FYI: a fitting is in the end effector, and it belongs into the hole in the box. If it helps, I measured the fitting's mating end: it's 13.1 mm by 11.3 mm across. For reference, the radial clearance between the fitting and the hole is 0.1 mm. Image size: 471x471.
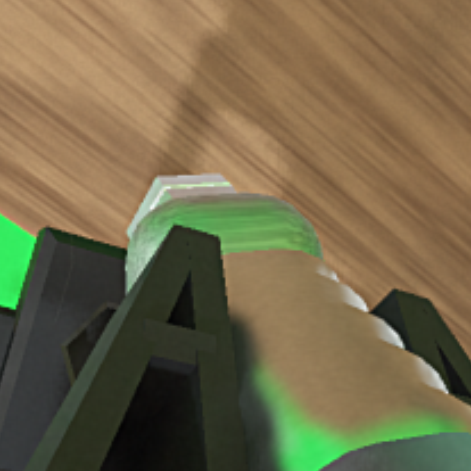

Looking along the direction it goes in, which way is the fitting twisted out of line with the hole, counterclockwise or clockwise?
It's twisted 21° counterclockwise out of line.
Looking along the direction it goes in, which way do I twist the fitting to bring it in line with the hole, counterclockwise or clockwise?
Twist it 21° clockwise.
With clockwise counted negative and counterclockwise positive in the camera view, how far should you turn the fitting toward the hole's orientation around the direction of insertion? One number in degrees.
-21°
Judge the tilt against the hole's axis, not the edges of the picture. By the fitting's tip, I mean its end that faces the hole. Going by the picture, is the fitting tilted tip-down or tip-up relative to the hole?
tip-up
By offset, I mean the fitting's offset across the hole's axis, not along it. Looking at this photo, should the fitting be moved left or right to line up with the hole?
It should be moved left.
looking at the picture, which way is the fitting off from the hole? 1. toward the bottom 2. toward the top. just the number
2
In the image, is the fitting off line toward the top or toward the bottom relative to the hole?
Toward the top
